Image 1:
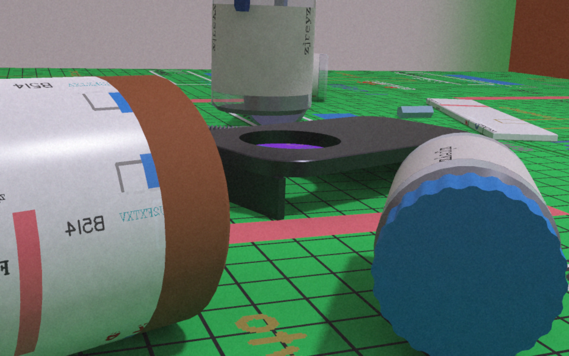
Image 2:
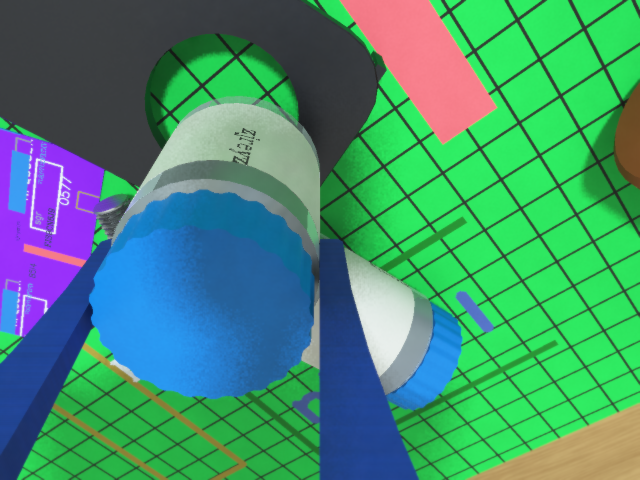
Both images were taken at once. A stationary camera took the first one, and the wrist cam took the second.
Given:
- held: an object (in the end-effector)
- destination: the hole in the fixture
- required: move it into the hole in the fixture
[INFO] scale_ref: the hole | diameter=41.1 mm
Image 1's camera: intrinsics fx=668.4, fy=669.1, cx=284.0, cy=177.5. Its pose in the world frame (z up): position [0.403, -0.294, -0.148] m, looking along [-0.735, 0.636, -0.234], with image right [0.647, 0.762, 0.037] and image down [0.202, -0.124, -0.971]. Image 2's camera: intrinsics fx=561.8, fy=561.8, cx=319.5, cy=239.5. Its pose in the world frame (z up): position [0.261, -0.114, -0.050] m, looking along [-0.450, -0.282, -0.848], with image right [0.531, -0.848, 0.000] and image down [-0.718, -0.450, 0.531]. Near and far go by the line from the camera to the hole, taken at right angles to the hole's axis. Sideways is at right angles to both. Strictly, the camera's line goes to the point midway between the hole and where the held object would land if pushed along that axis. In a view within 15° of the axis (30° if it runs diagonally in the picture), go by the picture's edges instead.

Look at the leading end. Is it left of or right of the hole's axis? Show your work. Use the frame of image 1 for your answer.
Leading end at [261, 109], hole at [290, 138]
Gap along the axis ≈ 12.0 mm
Pushed straight in, it lands at [260, 139]
Its miss has a component of 29.8 px left
Scale that way ≈ 2.5 px/mm
Offset = 29.8 / 2.5 = 11.9 mm
Answer: left
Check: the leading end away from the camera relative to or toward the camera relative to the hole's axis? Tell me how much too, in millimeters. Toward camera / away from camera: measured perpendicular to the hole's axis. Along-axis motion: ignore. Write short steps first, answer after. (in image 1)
Image 1: leading end at [261, 109], hole at [290, 138]
Image 2: leading end at [244, 167], hole at [222, 113]
Let g be the gap along the axis, d the offset away from image 1's camera, and s the offset to the right in image 1
s ≈ -11.9 mm
In image 1 it looks 11.2 mm out along the axis: 0.98 g + 0.18 d = 11.2
In image 2 it looks 10.6 mm across the axis (right is positive): -0.71 d - 0.71 s = 10.6
Solving: g = 12.0 mm, d = -3.0 mm
Answer: toward, 3.0 mm
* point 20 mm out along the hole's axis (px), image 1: [292, 89]
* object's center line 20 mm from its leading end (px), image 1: [262, 57]
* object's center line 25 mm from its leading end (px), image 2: [231, 215]
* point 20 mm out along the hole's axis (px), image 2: [209, 141]
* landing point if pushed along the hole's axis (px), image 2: [249, 149]
